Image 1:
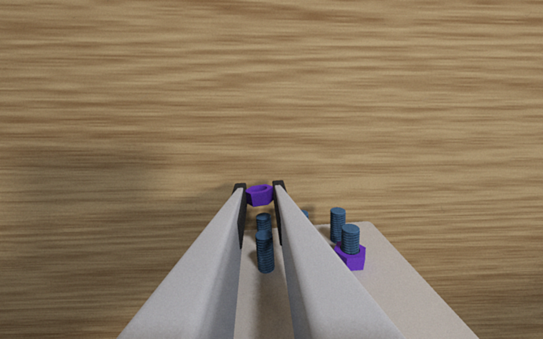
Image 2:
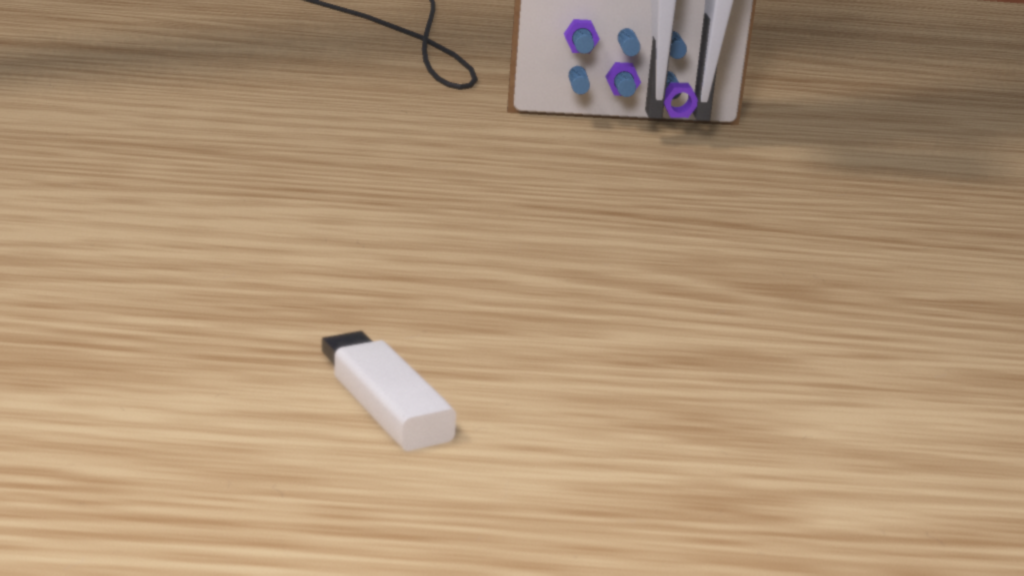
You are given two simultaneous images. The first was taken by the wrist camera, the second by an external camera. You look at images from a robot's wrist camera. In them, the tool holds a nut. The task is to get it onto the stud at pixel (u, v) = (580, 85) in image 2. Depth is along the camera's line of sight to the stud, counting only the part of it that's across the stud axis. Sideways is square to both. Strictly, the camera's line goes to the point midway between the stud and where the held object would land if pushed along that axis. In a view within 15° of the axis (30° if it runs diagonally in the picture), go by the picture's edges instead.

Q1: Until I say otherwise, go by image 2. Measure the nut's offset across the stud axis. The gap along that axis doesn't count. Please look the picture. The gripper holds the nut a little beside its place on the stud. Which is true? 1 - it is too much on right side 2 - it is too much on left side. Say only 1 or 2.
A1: 1
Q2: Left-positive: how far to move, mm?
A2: 34.6 mm
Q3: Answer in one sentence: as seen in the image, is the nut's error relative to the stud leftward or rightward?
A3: Its error is rightward.
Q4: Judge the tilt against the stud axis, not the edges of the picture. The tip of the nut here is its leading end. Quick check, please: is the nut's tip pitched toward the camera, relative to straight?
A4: Yes
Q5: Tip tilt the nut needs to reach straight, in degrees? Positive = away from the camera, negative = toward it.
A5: +5.1°
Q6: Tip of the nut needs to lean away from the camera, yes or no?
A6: Yes
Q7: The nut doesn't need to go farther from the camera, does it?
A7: No, it doesn't.
